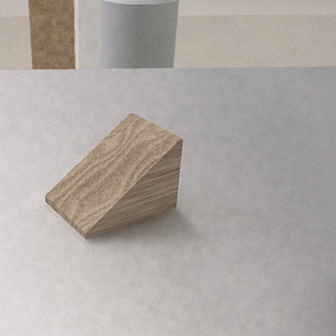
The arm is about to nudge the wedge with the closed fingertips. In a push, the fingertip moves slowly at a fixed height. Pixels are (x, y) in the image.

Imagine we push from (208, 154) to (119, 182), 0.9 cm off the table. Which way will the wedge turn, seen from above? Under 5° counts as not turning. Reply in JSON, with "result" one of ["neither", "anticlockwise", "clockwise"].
{"result": "neither"}
